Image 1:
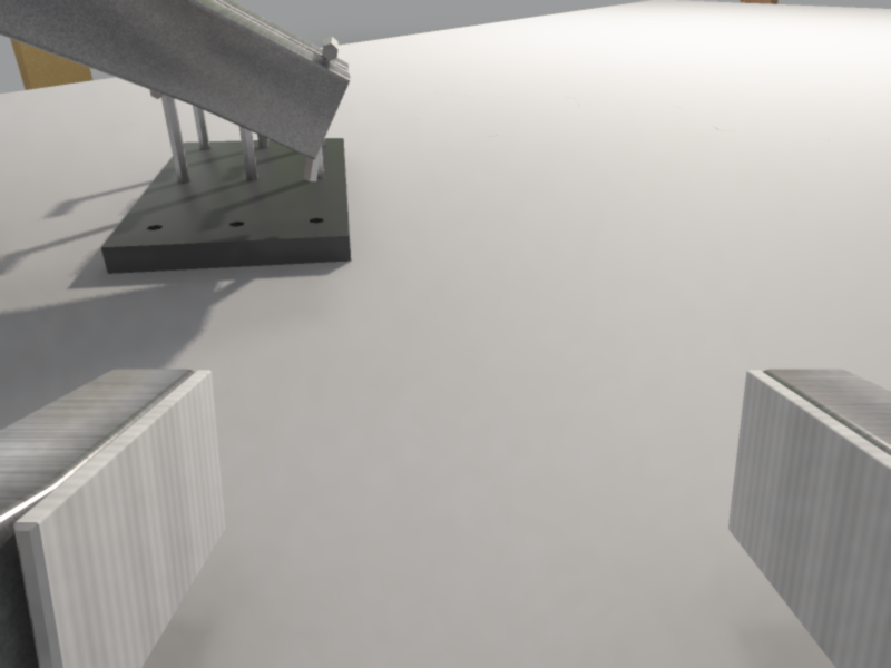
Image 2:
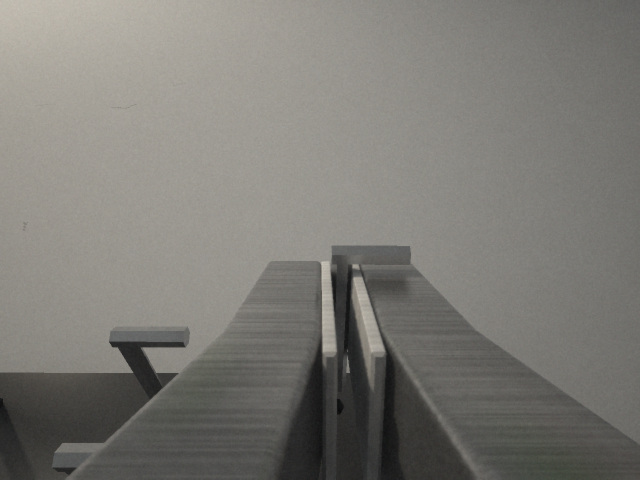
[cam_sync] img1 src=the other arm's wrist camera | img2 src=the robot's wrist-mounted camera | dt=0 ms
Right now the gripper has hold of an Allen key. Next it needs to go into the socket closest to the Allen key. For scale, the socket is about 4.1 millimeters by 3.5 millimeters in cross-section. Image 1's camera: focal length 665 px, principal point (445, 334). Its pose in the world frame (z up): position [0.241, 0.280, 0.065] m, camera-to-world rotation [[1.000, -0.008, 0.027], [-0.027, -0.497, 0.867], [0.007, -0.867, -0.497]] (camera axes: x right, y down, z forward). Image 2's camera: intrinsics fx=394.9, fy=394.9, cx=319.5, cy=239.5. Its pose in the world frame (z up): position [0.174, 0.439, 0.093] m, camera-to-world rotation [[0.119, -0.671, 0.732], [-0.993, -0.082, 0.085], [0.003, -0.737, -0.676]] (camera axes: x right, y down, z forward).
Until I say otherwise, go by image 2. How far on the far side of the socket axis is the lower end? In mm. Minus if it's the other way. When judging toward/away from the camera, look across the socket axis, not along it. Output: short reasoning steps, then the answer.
Image 2: lower end at (336, 386), socket at (335, 406)
Image 1: lower end at (309, 180), socket at (316, 220)
Let g be the gap along the axis, d the offset away from image 2's camera, and s the offset to the right in image 2
s ≈ 0.0 mm
In image 2 it looks 3.7 mm out along the axis: 0.42 g + 0.91 d = 3.7
In image 1 it looks 9.8 mm out along the axis: 0.94 g - 0.05 d - 0.34 s = 9.8
Solving: g = 10.4 mm, d = -0.7 mm
=> -0.7
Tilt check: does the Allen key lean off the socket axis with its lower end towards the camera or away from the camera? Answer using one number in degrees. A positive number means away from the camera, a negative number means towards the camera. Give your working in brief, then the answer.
If it were straight, the Allen key would be seen about 27° from end-on
It's seen about 41° from end-on
Its tail end leans 41 - 27 = 14° away from the camera, so its lower end points towards the camera
=> -14
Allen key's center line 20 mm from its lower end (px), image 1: (322, 96)
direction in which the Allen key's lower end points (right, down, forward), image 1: [-0.24, 0.86, 0.46]
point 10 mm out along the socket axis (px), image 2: (336, 384)
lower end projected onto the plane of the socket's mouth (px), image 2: (335, 409)
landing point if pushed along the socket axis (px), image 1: (313, 220)
